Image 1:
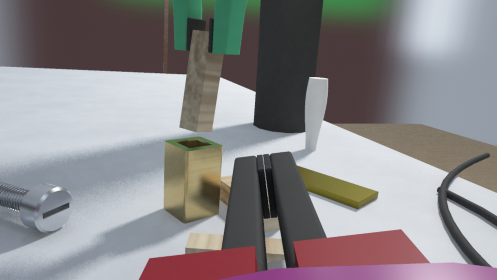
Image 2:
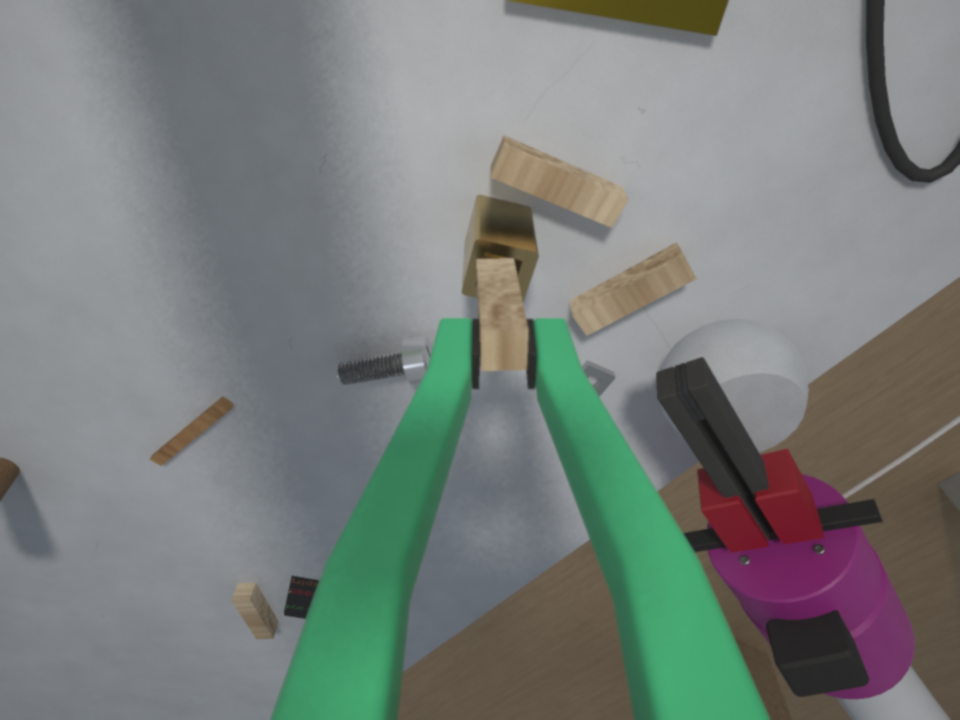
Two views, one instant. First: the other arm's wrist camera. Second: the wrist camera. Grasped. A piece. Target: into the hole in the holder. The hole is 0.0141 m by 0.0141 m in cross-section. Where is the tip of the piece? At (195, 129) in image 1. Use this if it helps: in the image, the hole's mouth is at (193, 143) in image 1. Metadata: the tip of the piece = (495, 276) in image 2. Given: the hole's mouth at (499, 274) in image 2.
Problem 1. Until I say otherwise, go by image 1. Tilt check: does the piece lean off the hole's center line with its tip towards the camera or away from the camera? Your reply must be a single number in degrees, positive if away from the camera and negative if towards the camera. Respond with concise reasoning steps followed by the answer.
If it were straight, the piece would be seen about 77° from end-on
It's seen about 81° from end-on
Its back end leans 81 - 77 = 4° away from the camera, so its tip points towards the camera
Final answer: -4
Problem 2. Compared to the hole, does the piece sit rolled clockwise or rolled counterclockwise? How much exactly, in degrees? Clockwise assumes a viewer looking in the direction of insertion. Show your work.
Across its tip, its midline runs from (187, 127) to (204, 132)
Matched to the hole, that would run from (189, 127) to (202, 132)
So it's rolled about 14° counterclockwise
Final answer: 14 deg counterclockwise
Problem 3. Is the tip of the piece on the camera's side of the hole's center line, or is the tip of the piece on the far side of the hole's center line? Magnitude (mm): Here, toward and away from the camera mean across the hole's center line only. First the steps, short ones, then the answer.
Image 1: tip at (195, 129), hole at (193, 143)
Image 2: tip at (495, 276), hole at (499, 274)
Let g be the gap along the axis, d the offset away from image 1's camera, and s the offset to the right in image 1
s ≈ 0.9 mm
In image 1 it looks 7.7 mm out along the axis: 0.97 g + 0.26 d = 7.7
In image 2 it looks 0.5 mm out along the axis: 0.49 g - 0.67 d - 0.55 s = 0.5
Solving: g = 7.0 mm, d = 3.6 mm
Final answer: 3.6 mm to the far side
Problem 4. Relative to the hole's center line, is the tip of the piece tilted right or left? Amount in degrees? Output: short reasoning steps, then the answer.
Tip at (195, 129)
30 mm back along its center line: (203, 76)
If it were straight, that would be at (197, 76)
The difference has a component of 5.8 px right
At about 1.83 px/mm, that's 5.8 / 1.83 = 3.2 mm
Its back end leans asin(3.2 / 30) = 6° that way, so its tip points left
Final answer: 6 deg left
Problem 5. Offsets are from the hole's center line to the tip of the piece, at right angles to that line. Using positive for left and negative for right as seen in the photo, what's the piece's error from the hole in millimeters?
-0.9 mm
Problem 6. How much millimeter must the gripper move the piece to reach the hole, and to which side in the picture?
0.9 mm to the left
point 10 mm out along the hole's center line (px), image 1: (194, 125)
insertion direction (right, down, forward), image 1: [-0.07, 0.97, 0.24]
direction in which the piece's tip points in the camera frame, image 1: [-0.17, 0.97, 0.16]
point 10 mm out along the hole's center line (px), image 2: (499, 288)
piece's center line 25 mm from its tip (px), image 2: (498, 306)
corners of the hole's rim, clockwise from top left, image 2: (485, 253), (522, 262), (512, 293), (476, 286)
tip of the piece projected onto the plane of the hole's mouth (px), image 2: (494, 266)
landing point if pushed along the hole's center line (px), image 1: (195, 141)
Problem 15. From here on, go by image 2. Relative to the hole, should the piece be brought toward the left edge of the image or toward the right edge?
It should be brought toward the right edge.
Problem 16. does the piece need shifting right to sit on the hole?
yes
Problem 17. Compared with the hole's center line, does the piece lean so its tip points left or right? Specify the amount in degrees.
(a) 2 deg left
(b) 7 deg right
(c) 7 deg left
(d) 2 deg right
a
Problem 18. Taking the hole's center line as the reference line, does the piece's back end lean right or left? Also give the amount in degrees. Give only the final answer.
2 deg right
